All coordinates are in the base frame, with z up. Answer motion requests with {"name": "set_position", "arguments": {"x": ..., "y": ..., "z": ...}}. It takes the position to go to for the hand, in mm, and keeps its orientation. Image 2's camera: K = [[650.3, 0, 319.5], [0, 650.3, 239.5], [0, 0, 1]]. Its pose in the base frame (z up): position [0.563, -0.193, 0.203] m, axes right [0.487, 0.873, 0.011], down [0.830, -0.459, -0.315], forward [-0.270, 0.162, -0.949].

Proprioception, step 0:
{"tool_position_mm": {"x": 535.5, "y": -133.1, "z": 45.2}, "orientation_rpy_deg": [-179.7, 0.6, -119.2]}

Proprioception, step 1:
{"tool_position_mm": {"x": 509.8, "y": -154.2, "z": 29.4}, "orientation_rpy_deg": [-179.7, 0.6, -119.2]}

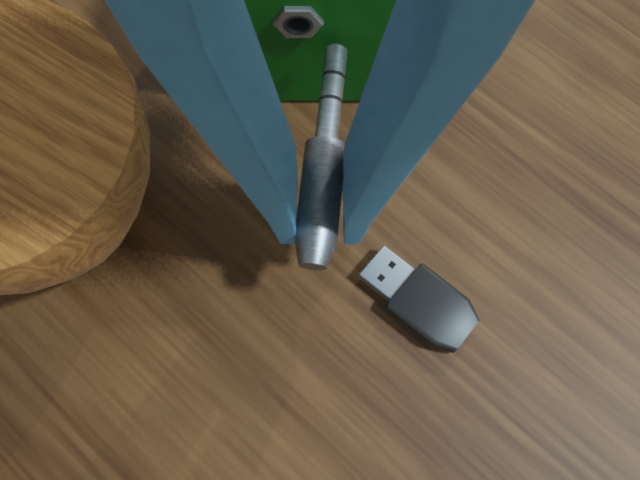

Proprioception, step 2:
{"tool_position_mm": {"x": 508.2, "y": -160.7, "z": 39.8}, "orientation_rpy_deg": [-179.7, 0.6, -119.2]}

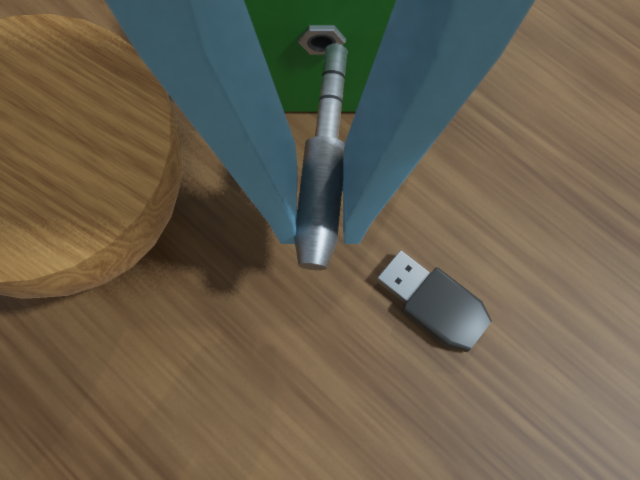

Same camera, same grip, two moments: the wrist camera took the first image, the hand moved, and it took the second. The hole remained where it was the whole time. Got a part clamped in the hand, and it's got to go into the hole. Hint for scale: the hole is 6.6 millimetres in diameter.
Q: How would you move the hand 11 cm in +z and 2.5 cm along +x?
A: {"name": "set_position", "arguments": {"x": 533.2, "y": -160.7, "z": 149.8}}
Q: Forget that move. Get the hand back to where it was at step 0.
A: {"name": "set_position", "arguments": {"x": 535.5, "y": -133.1, "z": 45.2}}
